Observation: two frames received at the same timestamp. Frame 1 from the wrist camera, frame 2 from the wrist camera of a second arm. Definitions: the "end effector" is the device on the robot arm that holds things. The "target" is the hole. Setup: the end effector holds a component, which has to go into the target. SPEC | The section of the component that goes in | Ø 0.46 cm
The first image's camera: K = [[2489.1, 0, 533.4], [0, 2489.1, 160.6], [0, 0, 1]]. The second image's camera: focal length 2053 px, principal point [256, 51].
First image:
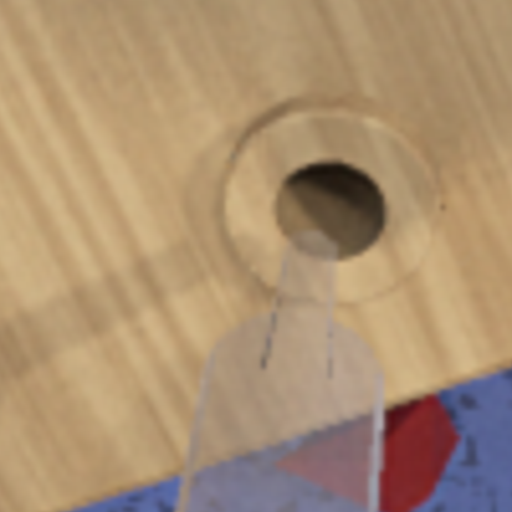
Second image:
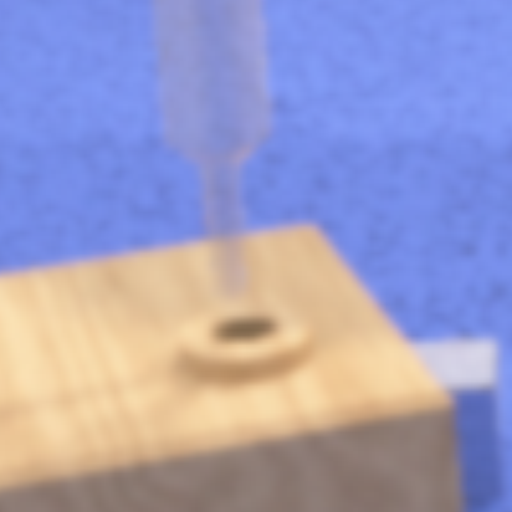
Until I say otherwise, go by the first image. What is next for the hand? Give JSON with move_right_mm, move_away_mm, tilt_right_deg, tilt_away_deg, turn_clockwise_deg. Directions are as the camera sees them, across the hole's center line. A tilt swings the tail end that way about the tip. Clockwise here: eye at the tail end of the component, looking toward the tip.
{"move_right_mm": 0.8, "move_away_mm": -1.1, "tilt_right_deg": -2, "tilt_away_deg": 0, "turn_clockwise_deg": 0}
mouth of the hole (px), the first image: [330, 211]
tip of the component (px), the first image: [310, 252]
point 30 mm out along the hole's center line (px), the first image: [290, 428]
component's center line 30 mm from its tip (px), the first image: [281, 482]
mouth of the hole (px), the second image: [243, 329]
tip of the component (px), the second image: [229, 294]
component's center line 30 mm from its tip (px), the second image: [210, 44]
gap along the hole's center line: 0.48 cm
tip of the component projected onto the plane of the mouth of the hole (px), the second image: [233, 333]
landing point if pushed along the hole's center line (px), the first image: [316, 222]

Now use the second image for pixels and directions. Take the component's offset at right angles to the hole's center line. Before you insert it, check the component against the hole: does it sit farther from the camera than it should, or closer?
Closer

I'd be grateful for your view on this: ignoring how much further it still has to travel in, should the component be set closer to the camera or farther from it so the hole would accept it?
farther

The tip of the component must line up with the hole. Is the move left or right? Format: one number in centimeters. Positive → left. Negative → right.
-0.12

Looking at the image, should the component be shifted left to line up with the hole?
No
